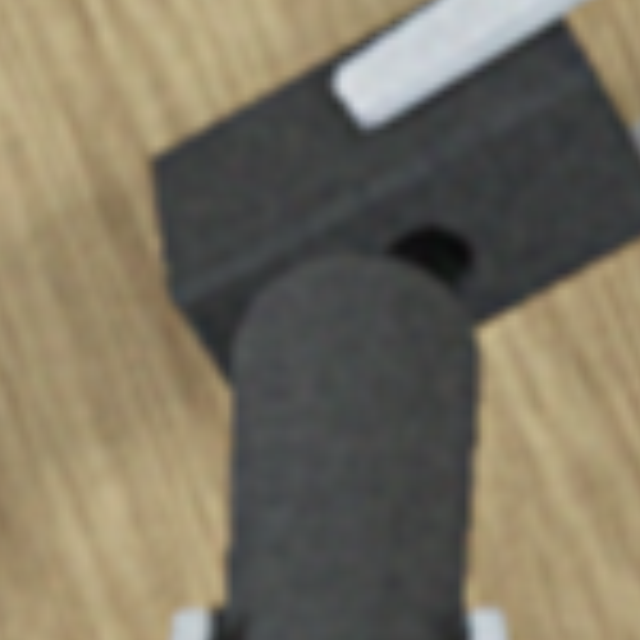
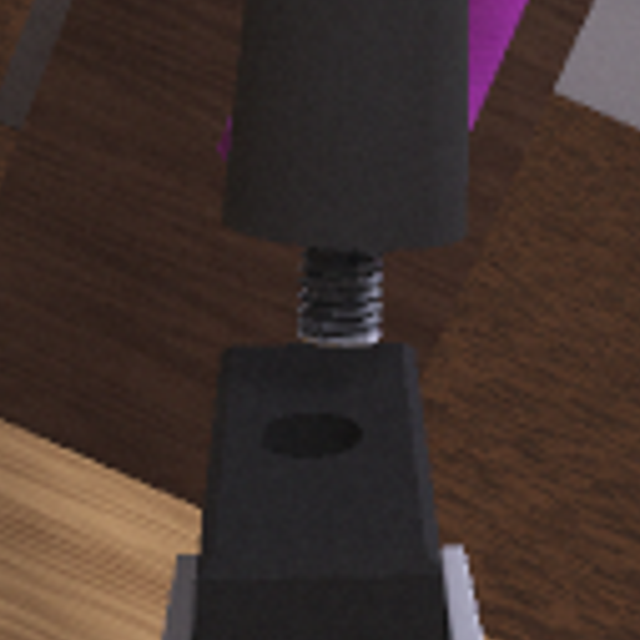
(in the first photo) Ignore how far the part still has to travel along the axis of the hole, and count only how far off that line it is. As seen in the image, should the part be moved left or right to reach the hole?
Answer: Right
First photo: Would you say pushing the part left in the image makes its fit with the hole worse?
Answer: Yes
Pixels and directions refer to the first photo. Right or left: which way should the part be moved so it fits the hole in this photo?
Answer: right
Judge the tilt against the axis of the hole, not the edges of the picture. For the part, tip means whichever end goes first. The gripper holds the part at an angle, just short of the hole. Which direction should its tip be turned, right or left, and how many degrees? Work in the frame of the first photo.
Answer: Left, 8 degrees
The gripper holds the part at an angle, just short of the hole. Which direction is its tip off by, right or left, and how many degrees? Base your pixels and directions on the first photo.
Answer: Right, 8 degrees
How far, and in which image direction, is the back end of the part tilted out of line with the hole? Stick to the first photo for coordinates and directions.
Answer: 8° to the left
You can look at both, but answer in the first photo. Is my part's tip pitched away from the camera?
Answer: Yes.
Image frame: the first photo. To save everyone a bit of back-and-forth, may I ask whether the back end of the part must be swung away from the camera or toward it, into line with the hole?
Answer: Away
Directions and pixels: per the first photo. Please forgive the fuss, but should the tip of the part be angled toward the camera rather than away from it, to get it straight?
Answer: Yes
